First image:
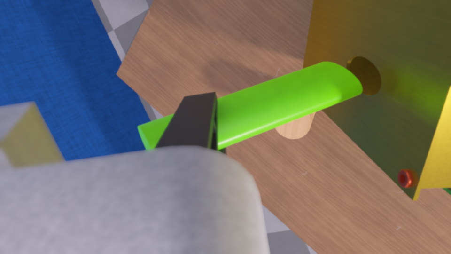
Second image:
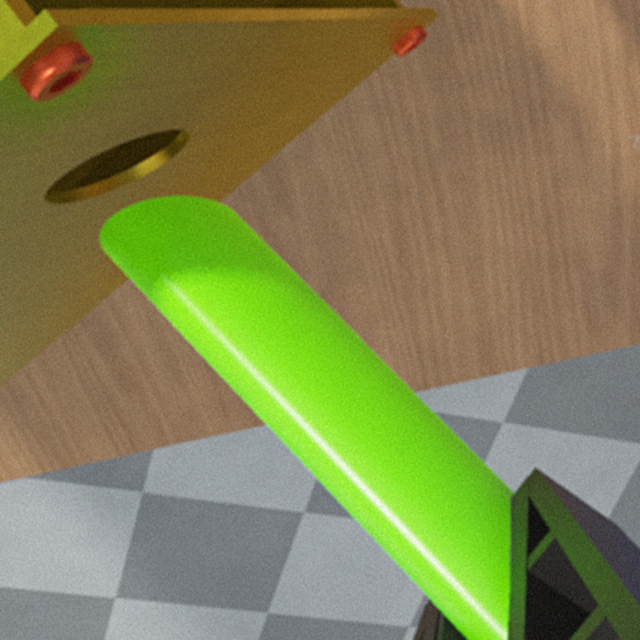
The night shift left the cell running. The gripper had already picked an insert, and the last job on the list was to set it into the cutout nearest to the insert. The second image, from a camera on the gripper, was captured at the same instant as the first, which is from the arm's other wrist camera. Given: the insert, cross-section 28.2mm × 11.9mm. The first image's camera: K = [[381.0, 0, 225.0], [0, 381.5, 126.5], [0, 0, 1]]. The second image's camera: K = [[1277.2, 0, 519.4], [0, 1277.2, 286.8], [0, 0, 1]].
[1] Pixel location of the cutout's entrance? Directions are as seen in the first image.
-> (362, 75)
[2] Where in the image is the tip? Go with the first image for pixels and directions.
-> (338, 78)
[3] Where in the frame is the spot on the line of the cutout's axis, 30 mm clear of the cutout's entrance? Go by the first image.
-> (295, 73)
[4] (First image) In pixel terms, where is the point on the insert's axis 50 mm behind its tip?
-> (233, 116)
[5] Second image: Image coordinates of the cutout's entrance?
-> (122, 165)
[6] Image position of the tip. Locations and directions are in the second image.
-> (176, 234)
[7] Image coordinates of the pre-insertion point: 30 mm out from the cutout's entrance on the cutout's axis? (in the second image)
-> (266, 352)
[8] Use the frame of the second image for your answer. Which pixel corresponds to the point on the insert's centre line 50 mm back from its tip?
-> (446, 513)
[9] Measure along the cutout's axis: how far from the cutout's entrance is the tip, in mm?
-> 11 mm
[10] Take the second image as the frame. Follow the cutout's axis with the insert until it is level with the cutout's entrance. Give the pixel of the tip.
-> (121, 162)
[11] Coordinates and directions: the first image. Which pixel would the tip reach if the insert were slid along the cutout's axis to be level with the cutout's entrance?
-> (363, 78)
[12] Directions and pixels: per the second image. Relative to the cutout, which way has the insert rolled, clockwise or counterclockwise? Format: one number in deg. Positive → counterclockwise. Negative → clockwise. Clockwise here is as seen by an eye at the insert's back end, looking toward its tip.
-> -4
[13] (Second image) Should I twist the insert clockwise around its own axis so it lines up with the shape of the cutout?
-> No
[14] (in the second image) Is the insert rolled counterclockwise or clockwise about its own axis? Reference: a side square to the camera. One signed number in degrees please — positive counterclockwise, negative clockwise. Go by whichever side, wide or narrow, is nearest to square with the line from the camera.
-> 21
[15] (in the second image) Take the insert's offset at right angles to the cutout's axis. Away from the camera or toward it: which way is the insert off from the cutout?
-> toward
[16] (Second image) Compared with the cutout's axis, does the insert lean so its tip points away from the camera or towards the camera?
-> Away
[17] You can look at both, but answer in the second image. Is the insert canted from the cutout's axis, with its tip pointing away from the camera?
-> Yes
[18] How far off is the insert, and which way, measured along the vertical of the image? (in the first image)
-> 1 mm toward the bottom
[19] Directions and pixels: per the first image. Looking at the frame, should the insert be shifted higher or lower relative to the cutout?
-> Higher
